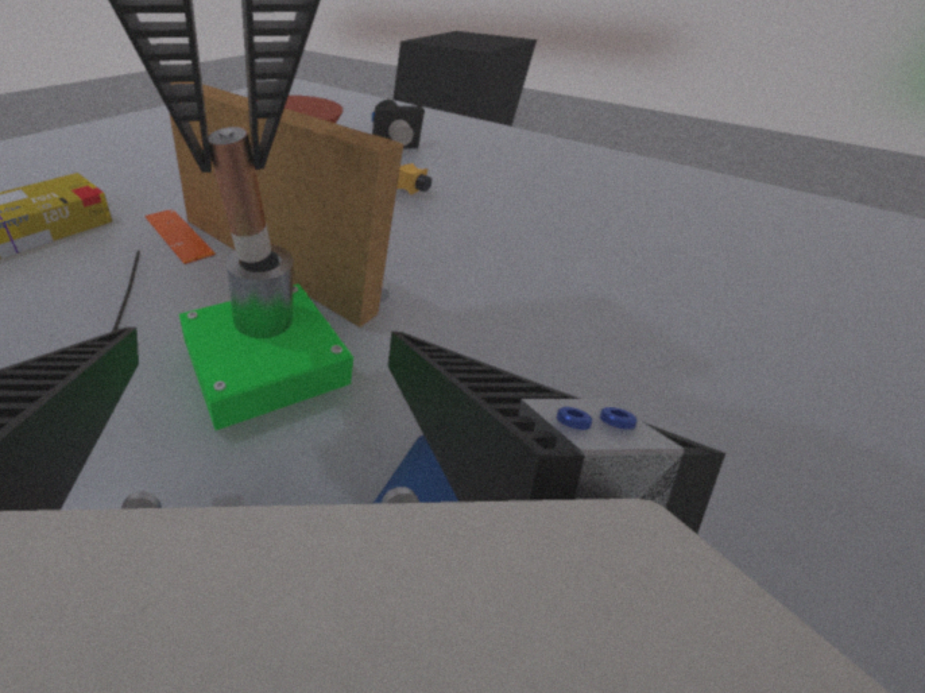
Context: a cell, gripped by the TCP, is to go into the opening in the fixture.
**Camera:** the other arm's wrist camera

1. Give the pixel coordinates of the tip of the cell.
(254, 251)
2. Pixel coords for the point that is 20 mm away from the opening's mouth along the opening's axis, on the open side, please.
(257, 217)
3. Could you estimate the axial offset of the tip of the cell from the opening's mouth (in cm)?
0.29 cm
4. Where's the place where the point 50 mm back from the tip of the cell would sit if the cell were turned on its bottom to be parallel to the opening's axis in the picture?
(245, 128)
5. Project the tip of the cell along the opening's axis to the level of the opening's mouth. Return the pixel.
(254, 257)
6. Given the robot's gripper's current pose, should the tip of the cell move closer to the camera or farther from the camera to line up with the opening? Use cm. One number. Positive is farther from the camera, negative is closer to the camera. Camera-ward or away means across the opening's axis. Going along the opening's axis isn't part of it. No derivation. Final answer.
-0.24
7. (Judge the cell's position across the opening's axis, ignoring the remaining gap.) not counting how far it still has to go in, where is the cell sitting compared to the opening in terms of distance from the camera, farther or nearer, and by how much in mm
farther, 2.4 mm
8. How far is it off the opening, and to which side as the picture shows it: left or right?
2.1 mm to the left
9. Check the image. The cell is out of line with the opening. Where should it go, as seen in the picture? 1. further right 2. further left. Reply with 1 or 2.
1
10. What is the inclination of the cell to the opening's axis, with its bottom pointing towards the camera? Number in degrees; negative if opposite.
-6
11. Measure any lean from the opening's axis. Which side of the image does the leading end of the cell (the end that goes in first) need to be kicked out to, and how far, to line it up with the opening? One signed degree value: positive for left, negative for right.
7°
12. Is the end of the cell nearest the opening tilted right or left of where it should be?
right
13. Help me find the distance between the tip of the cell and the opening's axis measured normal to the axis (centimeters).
0.32 cm
